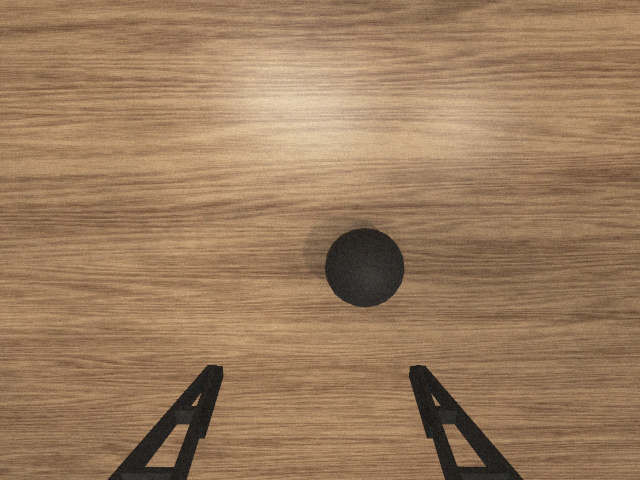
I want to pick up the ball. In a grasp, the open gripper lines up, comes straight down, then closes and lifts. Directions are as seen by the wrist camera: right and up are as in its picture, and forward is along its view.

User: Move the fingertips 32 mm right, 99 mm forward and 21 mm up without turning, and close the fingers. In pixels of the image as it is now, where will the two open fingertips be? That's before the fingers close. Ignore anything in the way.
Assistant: (312, 286) and (426, 286)

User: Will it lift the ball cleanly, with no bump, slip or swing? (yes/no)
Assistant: no
